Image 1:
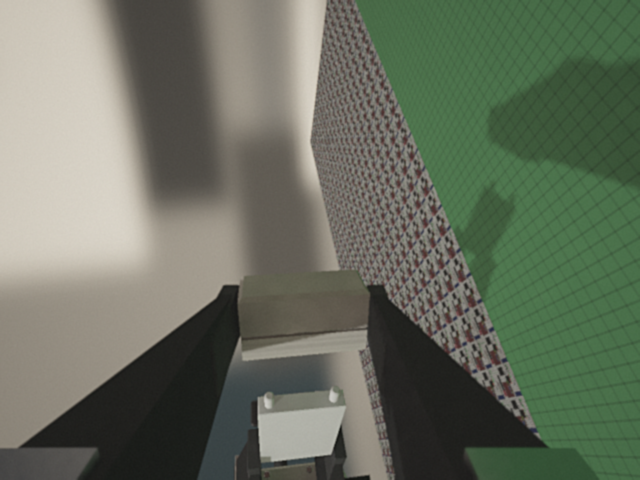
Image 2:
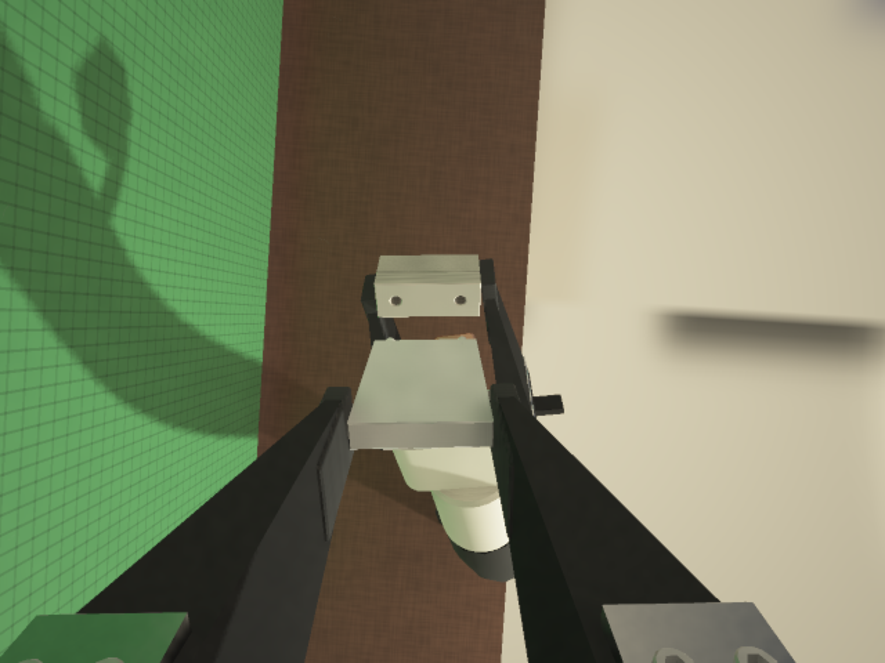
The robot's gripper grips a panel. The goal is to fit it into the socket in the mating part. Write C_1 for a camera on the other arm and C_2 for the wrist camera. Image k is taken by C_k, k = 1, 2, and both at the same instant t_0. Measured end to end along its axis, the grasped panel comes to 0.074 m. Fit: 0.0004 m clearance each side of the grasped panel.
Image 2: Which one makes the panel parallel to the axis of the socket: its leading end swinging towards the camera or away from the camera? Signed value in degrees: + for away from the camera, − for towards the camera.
-19
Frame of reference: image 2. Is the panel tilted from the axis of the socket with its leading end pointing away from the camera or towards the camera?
away
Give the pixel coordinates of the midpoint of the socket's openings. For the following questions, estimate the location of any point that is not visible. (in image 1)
(303, 340)
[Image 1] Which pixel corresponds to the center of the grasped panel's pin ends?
(302, 392)
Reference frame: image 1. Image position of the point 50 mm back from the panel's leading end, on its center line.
(297, 435)
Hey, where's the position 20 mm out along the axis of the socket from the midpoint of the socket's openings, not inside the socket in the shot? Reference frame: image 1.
(303, 376)
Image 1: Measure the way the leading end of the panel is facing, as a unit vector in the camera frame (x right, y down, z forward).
[0.08, -0.75, -0.66]
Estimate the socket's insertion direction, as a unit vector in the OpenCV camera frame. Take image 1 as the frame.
[0.01, -0.92, -0.39]
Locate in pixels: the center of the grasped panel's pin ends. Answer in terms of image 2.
(426, 341)
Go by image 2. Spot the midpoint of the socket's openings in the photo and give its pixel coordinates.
(428, 300)
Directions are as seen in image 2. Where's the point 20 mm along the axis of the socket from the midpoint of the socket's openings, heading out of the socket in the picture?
(426, 327)
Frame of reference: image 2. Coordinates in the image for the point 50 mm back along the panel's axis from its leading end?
(422, 396)
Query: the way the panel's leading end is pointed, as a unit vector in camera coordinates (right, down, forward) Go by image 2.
[0.00, -0.33, 0.94]
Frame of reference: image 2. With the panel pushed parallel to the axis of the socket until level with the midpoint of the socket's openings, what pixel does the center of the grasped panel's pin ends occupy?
(428, 301)
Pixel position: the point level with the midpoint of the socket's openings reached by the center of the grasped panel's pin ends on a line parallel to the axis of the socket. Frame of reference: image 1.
(302, 340)
